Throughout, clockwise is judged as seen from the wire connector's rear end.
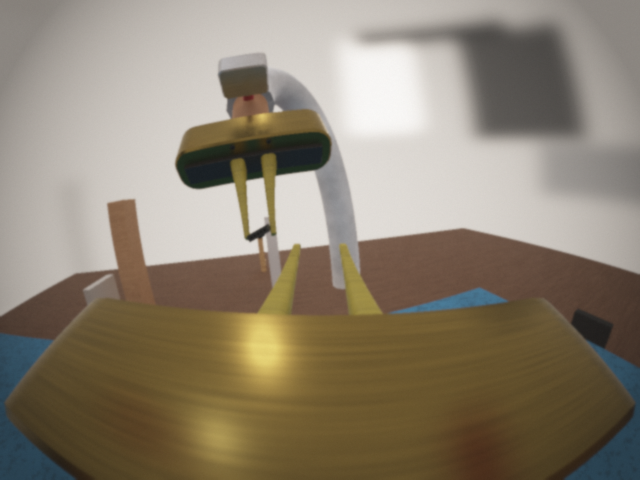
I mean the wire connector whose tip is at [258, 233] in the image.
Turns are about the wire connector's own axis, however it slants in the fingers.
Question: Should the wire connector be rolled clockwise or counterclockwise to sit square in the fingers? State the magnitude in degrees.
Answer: counterclockwise, 20 degrees
